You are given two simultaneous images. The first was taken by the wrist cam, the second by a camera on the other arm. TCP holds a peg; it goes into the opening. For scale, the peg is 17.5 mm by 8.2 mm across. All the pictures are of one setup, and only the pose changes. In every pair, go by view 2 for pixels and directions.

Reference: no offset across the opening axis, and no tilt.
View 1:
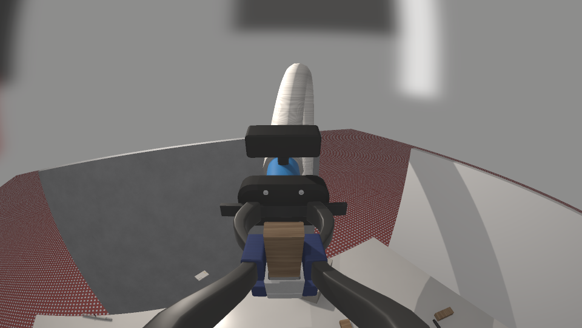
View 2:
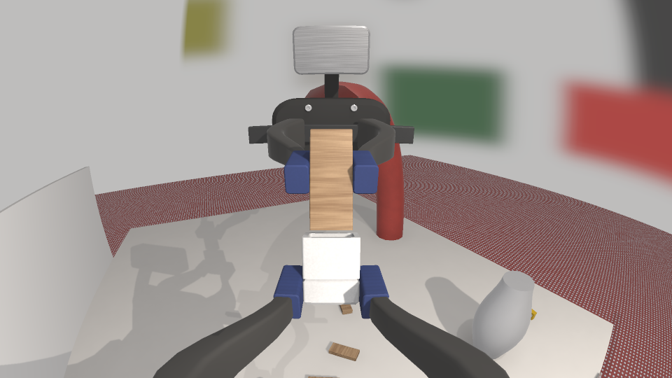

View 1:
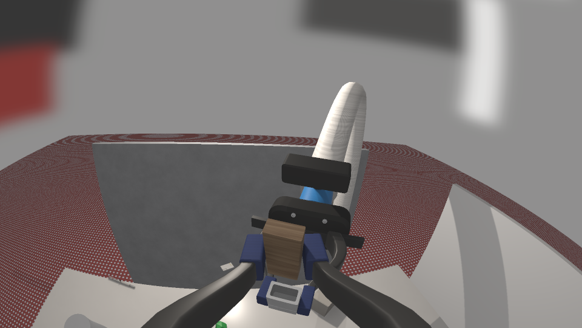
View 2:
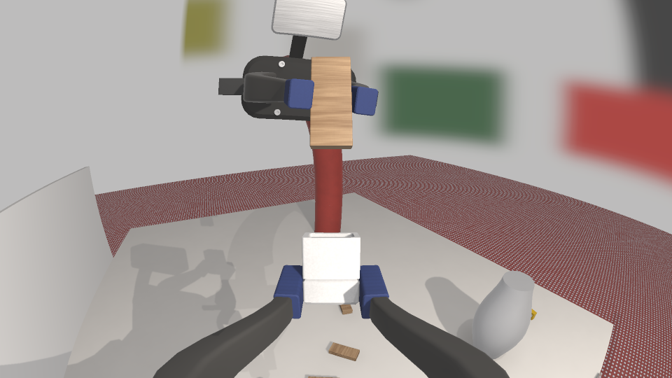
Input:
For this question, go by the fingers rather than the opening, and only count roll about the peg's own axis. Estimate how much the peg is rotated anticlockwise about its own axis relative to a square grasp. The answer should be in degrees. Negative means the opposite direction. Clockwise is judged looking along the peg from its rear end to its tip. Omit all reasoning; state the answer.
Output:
-16

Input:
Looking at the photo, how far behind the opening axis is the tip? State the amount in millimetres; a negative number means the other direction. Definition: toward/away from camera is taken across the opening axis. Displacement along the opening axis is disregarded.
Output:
-0.4

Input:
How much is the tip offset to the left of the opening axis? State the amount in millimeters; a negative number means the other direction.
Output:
0.0

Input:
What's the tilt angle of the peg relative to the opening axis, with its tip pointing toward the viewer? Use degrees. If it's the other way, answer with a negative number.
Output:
0

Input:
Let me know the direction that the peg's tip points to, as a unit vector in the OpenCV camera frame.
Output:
[0.00, 1.00, -0.02]

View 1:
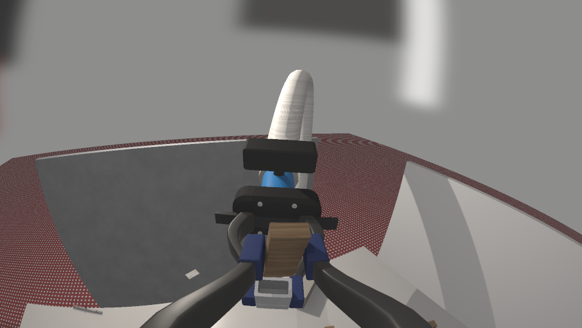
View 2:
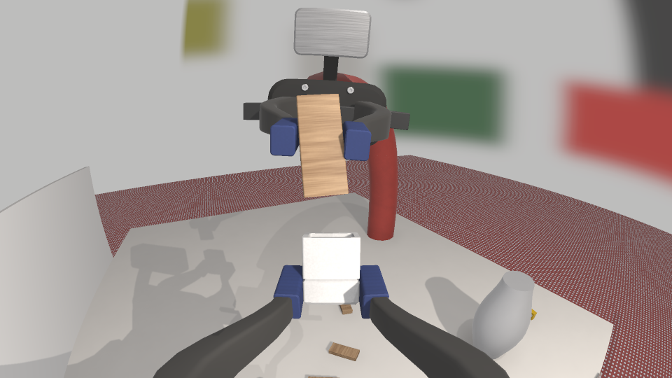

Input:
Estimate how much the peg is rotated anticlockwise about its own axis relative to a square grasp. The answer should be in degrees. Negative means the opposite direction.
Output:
+6

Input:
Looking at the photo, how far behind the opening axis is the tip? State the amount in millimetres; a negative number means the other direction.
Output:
-4.1

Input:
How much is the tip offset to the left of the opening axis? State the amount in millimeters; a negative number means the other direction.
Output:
+2.3

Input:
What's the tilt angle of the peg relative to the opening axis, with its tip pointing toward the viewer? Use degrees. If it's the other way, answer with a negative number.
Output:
0

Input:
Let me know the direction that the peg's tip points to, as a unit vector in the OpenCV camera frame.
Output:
[0.09, 1.00, -0.02]

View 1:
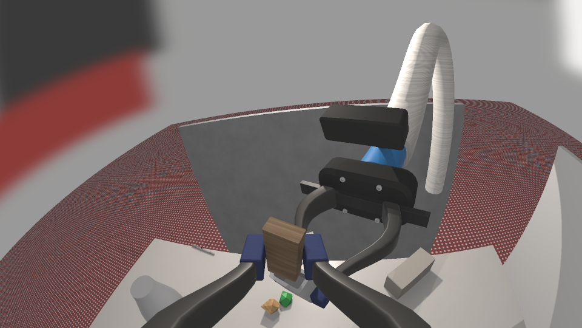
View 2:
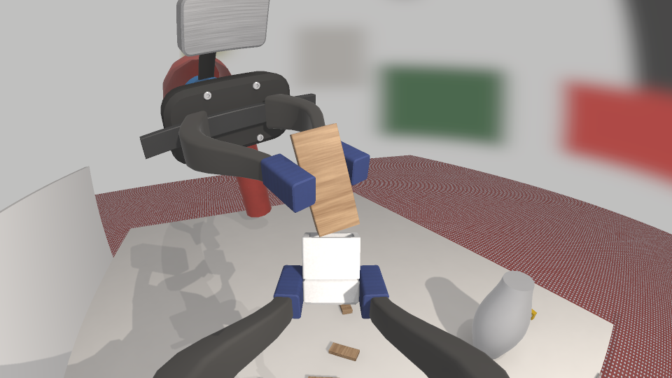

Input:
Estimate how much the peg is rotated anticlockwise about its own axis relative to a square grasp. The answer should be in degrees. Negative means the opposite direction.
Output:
-26

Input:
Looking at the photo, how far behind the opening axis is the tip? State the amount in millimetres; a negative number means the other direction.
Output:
-0.5

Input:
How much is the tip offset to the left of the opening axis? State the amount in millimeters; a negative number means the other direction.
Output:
-2.7

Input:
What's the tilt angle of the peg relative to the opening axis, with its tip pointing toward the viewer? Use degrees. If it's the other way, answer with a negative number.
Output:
-17

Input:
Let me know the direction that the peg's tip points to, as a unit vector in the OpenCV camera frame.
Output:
[0.24, 0.94, 0.26]

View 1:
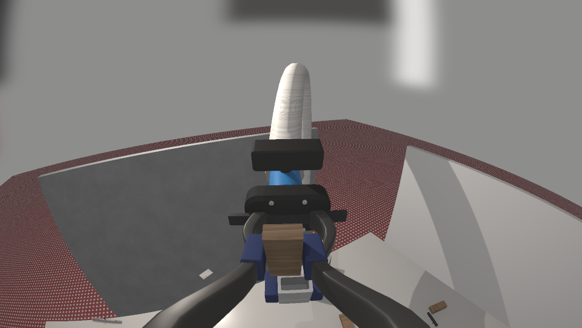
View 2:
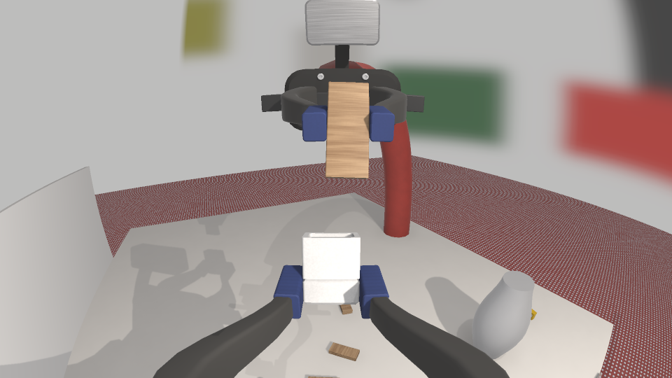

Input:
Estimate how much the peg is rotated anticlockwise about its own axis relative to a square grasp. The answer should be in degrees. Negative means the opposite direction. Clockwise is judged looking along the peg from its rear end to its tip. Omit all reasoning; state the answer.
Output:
0

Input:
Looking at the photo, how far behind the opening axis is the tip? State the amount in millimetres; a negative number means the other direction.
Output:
-0.1

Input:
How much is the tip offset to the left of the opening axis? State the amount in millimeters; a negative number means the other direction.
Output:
-6.4

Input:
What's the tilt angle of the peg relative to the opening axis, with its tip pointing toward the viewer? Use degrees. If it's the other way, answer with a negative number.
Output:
0

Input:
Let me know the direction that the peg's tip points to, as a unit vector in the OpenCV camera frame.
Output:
[-0.03, 1.00, -0.02]
